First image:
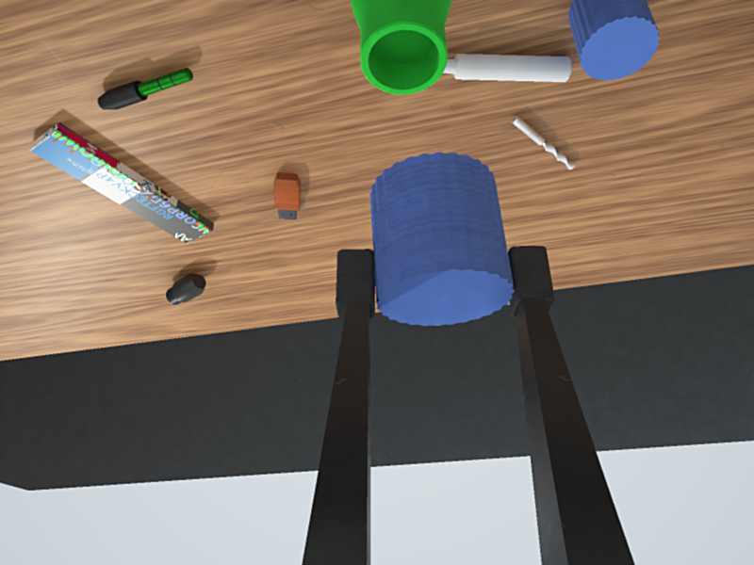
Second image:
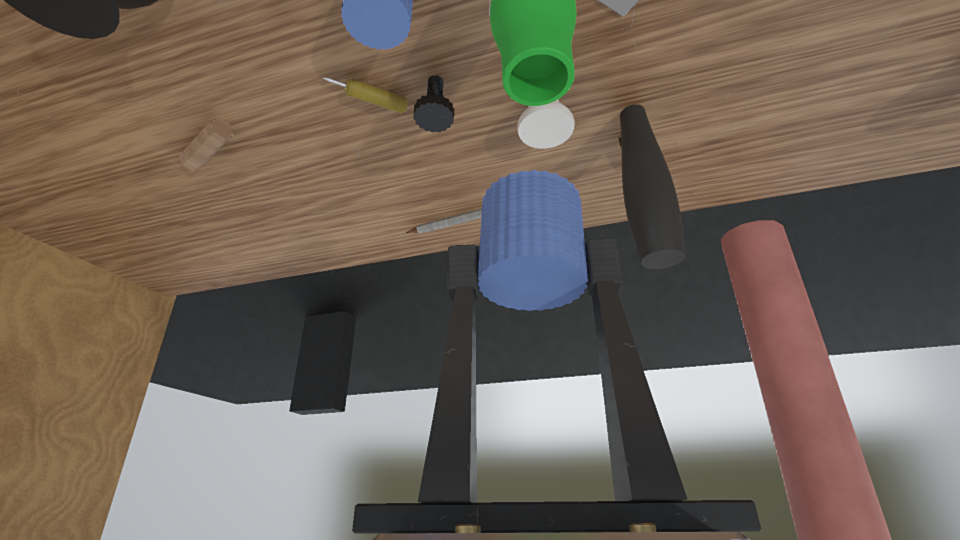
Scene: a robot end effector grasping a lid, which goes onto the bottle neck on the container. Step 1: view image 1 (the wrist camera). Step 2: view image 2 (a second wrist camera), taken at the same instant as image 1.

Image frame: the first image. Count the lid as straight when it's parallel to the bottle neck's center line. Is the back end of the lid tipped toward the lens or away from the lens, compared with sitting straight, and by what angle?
Away from the lens, 6°
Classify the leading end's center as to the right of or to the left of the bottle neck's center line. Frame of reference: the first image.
Right
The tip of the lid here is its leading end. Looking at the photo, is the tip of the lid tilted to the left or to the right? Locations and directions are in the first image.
To the left.
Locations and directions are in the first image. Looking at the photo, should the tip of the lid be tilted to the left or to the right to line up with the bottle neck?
To the right.
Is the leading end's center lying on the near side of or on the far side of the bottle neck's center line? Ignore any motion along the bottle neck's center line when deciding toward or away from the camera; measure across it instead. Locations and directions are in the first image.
Near side
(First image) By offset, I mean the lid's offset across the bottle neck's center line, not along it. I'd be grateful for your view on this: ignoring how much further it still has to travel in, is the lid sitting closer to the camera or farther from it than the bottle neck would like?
closer
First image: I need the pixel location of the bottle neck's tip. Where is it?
(403, 61)
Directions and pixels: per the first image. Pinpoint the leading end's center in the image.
(432, 191)
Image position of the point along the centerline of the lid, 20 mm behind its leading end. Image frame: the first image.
(440, 260)
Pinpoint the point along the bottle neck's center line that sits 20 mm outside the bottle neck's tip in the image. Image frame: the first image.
(405, 107)
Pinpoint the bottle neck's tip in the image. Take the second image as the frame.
(538, 79)
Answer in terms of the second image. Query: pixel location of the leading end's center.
(531, 204)
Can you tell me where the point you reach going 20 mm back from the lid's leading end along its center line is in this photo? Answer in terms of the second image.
(531, 255)
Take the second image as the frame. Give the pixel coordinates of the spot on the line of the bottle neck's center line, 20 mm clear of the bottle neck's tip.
(542, 119)
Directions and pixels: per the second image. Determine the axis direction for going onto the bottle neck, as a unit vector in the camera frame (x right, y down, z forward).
[-0.01, -0.89, 0.45]
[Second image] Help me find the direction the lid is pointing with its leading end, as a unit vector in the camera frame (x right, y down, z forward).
[0.05, -0.85, 0.53]
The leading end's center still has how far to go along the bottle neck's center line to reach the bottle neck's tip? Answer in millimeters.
54.2 mm
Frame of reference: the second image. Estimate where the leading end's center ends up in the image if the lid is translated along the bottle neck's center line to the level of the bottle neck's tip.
(522, 86)
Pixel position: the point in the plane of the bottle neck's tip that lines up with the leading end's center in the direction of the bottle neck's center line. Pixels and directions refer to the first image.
(422, 53)
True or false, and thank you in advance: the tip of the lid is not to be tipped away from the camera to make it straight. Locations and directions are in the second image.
True
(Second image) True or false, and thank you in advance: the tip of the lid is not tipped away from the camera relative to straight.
False
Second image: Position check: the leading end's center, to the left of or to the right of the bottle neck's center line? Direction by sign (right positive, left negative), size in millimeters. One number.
-6.0
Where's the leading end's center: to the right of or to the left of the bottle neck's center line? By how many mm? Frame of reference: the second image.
6.0 mm left
